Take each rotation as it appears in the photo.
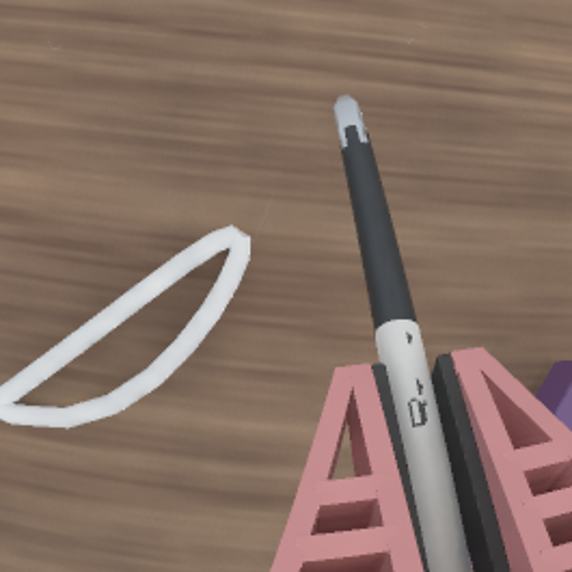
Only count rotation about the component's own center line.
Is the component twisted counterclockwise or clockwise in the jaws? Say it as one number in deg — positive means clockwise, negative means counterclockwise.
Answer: -17
